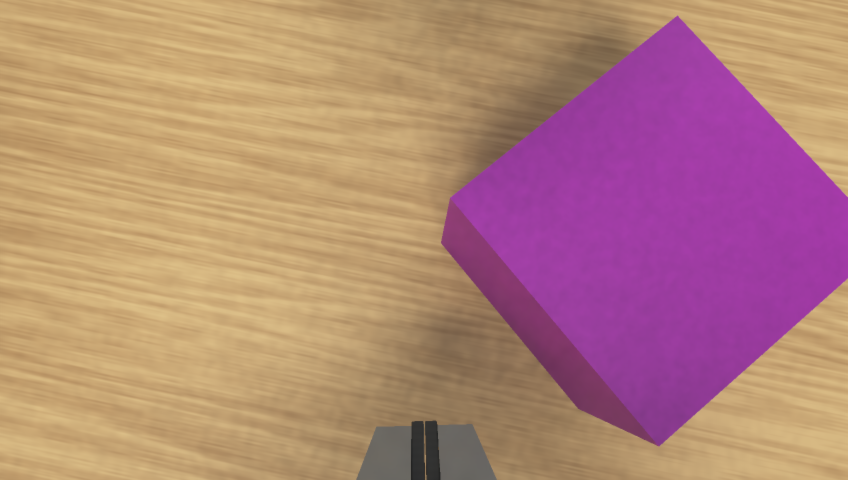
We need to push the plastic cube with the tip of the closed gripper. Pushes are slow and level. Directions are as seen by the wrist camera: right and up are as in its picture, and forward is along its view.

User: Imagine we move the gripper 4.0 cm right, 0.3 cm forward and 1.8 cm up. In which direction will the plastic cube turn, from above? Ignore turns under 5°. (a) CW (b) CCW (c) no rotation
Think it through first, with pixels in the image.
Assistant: The push goes from (425, 459) to (658, 347).
In the image, it goes mostly right.
The center of mass is at (620, 242). Projected to the push's height, it's at (656, 225).
The push's line passes below the center of mass.
Pushing right, below the center of mass, turns it counterclockwise.
Answer: b
